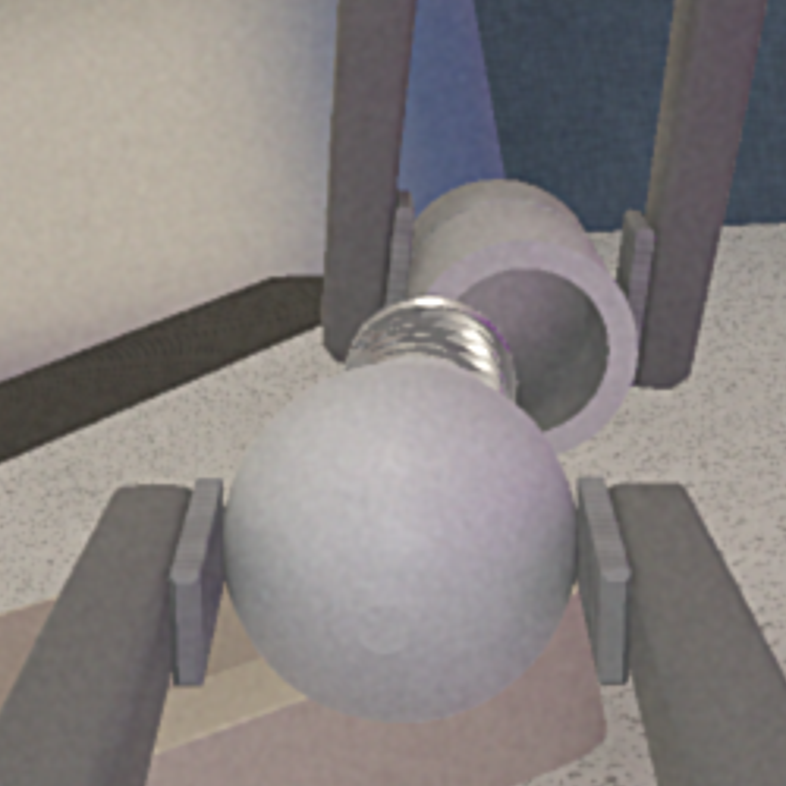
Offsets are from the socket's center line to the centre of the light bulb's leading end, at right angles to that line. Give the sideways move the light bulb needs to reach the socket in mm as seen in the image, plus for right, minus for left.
+9.5 mm
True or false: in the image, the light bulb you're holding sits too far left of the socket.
True
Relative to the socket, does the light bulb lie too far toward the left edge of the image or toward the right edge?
It lies too far toward the left edge.
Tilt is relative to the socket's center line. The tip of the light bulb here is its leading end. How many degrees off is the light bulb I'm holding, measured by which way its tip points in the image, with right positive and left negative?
8°
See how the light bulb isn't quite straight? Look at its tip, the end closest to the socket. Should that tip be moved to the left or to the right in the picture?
Left
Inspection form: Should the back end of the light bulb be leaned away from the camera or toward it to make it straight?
The back end should be leaned 2° toward the camera.
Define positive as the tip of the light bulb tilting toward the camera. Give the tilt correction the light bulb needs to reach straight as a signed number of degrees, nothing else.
-2
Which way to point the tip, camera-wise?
Away from the camera.
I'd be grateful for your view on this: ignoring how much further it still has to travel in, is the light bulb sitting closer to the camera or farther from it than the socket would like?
closer
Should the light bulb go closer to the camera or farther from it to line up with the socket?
Farther
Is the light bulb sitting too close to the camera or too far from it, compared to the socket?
Too close
